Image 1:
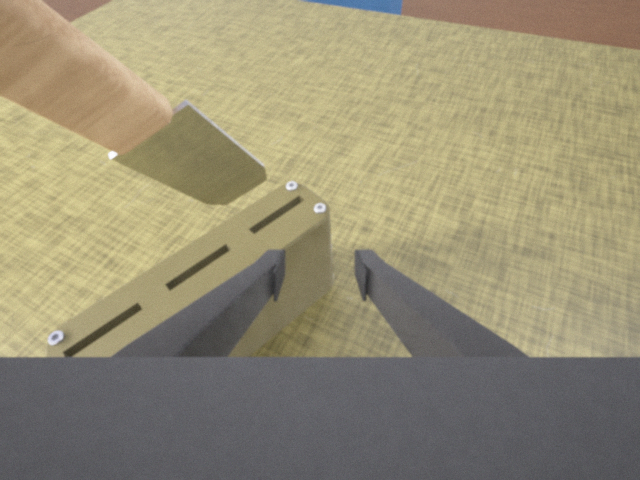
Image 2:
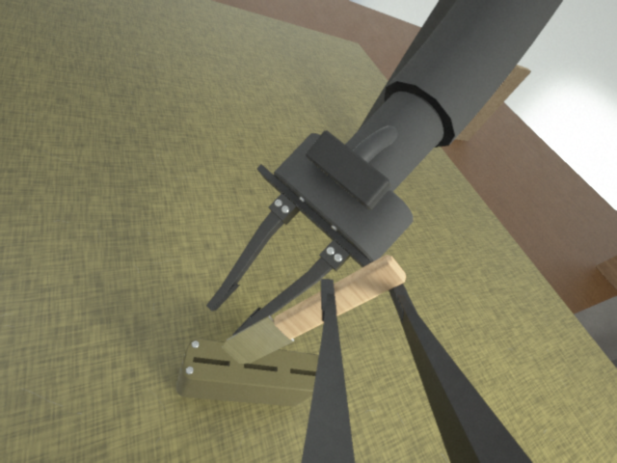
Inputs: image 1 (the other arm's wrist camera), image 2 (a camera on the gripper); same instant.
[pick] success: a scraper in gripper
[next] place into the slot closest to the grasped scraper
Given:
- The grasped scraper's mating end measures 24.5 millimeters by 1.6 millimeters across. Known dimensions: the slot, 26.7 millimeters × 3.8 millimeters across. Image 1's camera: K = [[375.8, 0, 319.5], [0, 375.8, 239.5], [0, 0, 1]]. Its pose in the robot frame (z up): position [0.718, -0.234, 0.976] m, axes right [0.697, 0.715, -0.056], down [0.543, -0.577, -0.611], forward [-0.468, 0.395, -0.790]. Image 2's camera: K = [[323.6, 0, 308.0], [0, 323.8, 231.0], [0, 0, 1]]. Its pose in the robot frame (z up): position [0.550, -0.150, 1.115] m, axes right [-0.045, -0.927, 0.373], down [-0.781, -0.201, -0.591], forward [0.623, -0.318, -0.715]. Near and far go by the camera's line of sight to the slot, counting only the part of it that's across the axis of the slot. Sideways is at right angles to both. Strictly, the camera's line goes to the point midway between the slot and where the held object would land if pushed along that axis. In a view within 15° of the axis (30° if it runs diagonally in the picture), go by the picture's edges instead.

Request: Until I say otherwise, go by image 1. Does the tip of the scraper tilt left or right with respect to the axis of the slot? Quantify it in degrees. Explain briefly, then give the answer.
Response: Tip at (246, 191)
50 mm back along its center line: (142, 127)
If it were straight, that would be at (205, 53)
The difference has a component of 76.1 px left
At about 4.15 px/mm, that's 76.1 / 4.15 = 18.3 mm
Its top leans asin(18.3 / 50) = 21° that way, so its tip points right
Answer: Right, 21°

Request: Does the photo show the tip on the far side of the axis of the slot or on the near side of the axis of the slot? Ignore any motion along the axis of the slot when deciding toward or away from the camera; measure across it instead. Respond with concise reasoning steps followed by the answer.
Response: Image 1: tip at (246, 191), slot at (277, 214)
Image 2: tip at (231, 355), slot at (211, 361)
Let g be the gap along the axis, d the offset away from image 1's camera, and s the offset to the right in image 1
s ≈ -9.4 mm
In image 1 it looks 10.1 mm out along the axis: 0.68 g + 0.73 d + 0.03 s = 10.1
In image 2 it looks 8.7 mm out along the axis: 0.31 g - 0.94 d + 0.13 s = 8.7
Solving: g = 19.6 mm, d = -4.1 mm
Answer: Near side

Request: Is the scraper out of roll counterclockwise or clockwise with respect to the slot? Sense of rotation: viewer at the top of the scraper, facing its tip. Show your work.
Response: Across its tip, its midline runs from (226, 204) to (266, 179)
Matched to the slot, that would run from (230, 210) to (262, 173)
So it's rolled about 21° clockwise
Answer: Clockwise

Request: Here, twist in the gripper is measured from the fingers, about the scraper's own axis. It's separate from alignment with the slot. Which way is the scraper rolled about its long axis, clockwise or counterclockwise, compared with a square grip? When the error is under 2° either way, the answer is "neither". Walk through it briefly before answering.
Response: Across its tip, its midline runs from (226, 204) to (266, 179)
Square in the fingers, that would run from (228, 208) to (264, 175)
So it's rolled about 11° clockwise
Answer: Clockwise

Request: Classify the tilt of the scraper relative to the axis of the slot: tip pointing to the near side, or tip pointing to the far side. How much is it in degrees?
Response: Far side, 21°
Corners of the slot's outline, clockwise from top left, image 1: (248, 229), (299, 195), (304, 199), (253, 234)
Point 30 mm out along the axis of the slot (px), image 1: (265, 157)
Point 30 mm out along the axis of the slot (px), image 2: (218, 348)
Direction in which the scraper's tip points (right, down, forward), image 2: [-0.77, 0.51, 0.40]
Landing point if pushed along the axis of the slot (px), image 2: (225, 363)
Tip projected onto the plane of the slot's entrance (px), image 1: (256, 226)

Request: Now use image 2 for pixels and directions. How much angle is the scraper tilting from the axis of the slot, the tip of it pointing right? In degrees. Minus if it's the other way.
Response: -23

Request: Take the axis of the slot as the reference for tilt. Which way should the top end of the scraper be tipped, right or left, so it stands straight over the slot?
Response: It should be tipped left.
